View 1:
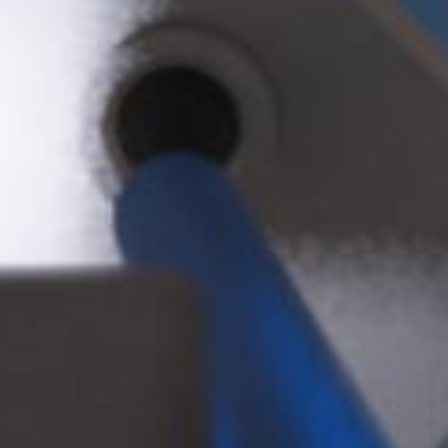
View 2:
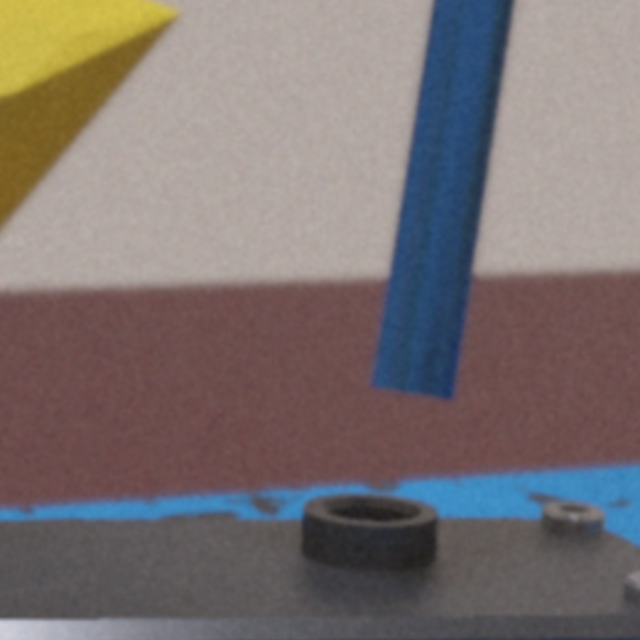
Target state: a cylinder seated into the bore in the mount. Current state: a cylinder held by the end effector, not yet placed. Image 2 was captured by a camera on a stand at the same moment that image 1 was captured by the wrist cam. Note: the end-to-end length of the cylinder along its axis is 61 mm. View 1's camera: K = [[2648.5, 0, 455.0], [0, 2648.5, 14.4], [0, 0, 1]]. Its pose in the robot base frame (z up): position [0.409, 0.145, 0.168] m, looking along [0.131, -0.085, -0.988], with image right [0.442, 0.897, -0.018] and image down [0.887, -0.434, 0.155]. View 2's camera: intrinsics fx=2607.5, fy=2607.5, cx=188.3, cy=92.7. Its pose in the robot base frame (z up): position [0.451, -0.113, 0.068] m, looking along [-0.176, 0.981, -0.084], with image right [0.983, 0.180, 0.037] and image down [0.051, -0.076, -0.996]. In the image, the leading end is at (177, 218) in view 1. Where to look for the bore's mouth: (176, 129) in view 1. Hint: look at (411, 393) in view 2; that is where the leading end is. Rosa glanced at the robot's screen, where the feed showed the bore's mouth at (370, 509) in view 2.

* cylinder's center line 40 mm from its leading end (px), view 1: (280, 431)
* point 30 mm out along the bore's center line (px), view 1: (101, 251)
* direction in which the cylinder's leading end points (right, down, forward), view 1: [-0.21, -0.15, 0.97]
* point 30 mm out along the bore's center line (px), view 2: (385, 172)
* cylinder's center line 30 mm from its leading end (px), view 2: (464, 59)
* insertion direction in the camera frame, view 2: [-0.04, 1.00, 0.08]
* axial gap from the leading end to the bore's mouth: 10.6 mm
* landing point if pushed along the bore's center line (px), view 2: (406, 512)
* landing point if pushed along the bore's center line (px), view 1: (199, 177)

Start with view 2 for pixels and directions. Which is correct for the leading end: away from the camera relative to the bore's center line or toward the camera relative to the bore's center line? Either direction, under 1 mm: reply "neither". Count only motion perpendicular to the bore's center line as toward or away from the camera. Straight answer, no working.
neither

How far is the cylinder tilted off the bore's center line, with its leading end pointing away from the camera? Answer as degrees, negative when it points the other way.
-11.3

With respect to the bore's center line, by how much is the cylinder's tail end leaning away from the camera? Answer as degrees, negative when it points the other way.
11.3

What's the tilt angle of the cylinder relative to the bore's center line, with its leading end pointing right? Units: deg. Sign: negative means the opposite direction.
-6.5
